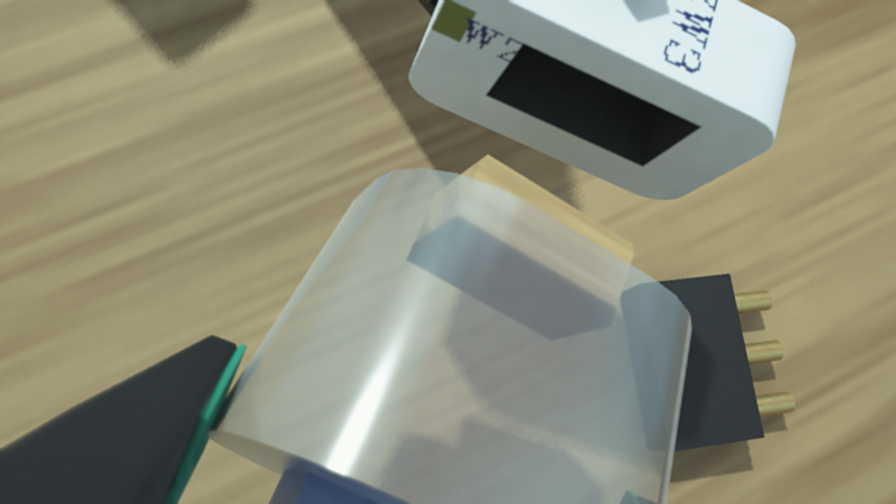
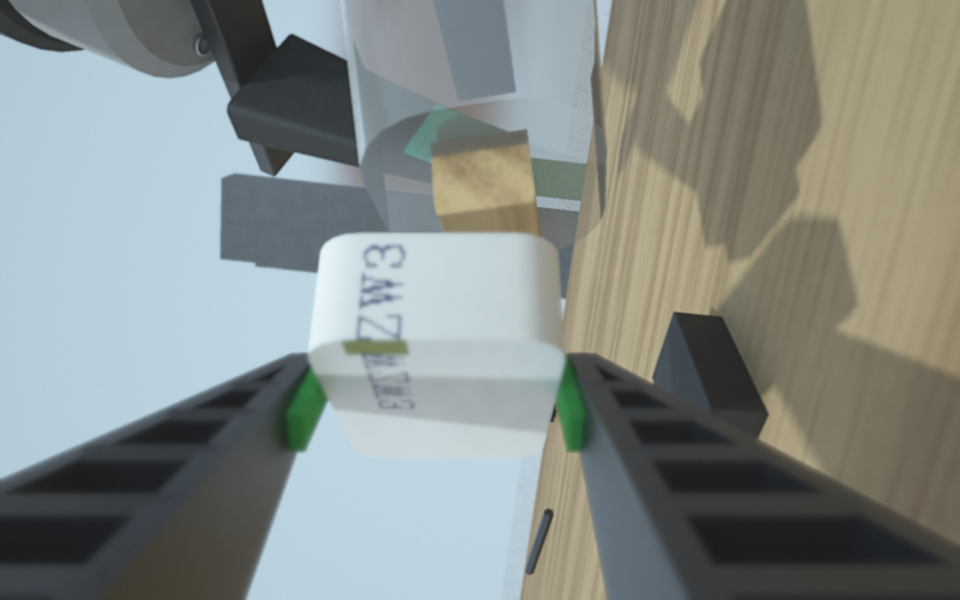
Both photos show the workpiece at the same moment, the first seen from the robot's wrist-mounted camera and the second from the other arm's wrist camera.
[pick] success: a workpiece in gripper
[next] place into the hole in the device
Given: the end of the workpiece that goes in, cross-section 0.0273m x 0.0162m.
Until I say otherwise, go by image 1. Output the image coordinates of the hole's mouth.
(588, 110)
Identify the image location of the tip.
(535, 214)
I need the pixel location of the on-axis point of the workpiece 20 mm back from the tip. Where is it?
(490, 330)
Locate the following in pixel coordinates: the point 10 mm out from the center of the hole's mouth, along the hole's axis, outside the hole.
(570, 168)
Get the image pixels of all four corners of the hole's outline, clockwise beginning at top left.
(523, 42), (702, 126), (642, 166), (485, 95)
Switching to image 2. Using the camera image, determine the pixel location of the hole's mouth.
(437, 321)
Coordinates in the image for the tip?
(495, 247)
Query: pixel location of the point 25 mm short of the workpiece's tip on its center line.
(484, 132)
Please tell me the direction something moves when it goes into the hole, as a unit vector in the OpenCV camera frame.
[0.00, 0.88, -0.48]
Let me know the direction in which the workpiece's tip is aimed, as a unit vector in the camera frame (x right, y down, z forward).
[0.07, 0.91, -0.42]
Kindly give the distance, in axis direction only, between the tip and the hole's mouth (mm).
15
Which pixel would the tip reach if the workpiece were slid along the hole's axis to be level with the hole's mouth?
(495, 321)
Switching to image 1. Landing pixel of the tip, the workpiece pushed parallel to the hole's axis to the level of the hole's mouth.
(561, 134)
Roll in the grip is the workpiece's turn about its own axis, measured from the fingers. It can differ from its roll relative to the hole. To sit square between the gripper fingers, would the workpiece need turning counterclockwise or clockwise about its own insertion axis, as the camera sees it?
Counterclockwise
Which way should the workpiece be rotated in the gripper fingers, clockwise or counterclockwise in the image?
Counterclockwise
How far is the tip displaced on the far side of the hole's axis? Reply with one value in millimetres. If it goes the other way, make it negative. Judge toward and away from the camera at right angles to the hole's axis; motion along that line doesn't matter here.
9
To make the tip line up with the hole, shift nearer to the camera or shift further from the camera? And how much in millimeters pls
9 mm nearer
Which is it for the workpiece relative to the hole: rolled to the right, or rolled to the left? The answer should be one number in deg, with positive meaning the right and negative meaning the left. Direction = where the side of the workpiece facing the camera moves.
8
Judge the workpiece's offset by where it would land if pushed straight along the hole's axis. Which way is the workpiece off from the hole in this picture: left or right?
left
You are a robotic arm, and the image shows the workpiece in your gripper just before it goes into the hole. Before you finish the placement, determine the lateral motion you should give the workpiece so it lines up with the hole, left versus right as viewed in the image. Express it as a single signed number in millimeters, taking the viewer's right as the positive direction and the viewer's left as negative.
+3 mm
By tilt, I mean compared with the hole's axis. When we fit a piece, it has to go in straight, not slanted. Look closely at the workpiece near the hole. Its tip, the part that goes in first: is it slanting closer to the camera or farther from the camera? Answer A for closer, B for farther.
B
